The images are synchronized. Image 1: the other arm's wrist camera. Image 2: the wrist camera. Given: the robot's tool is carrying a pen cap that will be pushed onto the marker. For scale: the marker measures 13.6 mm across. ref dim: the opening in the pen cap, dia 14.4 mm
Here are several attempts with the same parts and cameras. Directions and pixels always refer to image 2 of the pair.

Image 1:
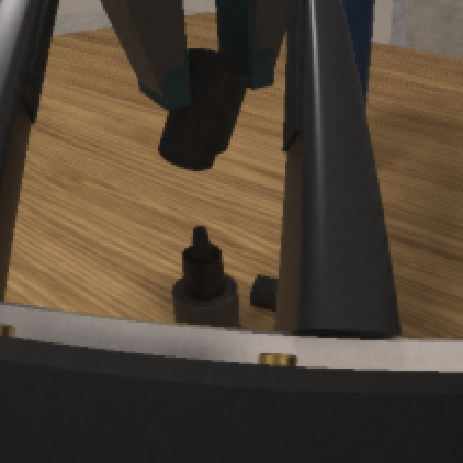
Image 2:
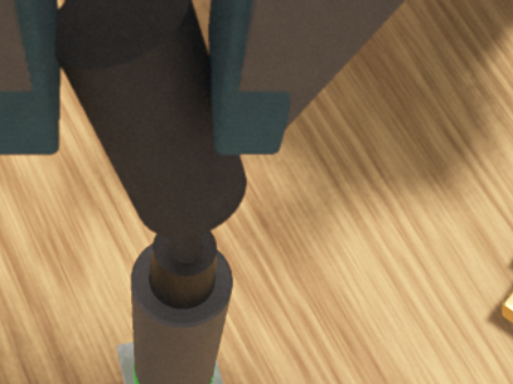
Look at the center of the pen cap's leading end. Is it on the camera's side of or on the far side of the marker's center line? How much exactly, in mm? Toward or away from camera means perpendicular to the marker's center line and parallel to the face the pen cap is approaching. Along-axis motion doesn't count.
7.6 mm to the camera's side
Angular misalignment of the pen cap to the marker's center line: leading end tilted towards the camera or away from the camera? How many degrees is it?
7° towards
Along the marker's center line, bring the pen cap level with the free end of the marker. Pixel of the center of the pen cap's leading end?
(184, 260)

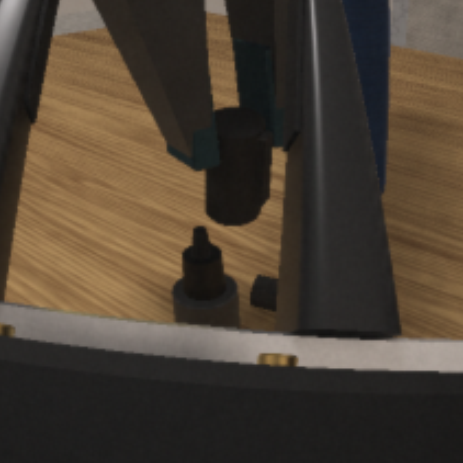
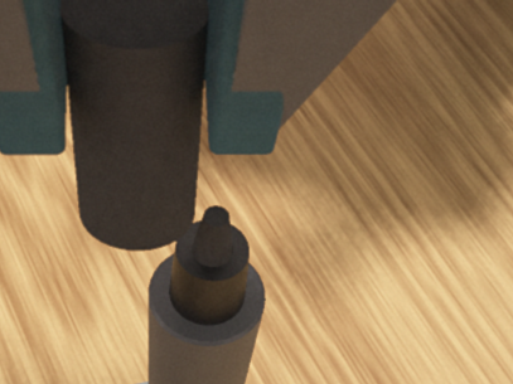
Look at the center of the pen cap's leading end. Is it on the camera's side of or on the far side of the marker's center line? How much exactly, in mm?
1.9 mm to the camera's side
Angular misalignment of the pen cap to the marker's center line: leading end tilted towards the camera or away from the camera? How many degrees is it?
10° towards
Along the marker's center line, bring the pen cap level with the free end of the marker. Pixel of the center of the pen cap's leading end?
(137, 221)

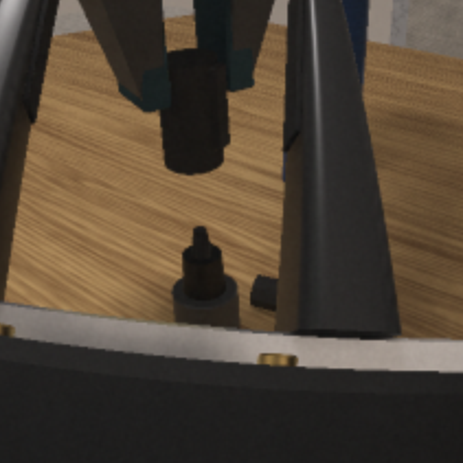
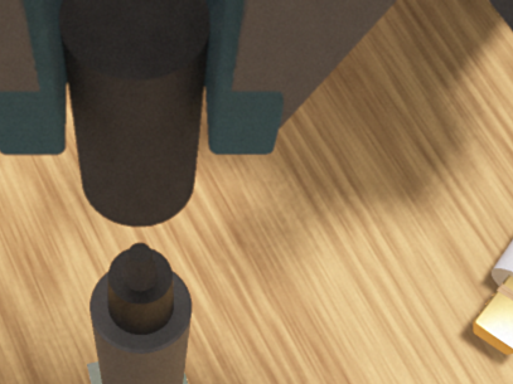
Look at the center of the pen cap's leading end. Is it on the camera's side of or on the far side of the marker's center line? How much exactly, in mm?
0.0 mm
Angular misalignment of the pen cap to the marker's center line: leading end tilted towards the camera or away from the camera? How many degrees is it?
0°
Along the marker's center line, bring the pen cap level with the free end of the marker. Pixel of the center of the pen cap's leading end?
(139, 252)
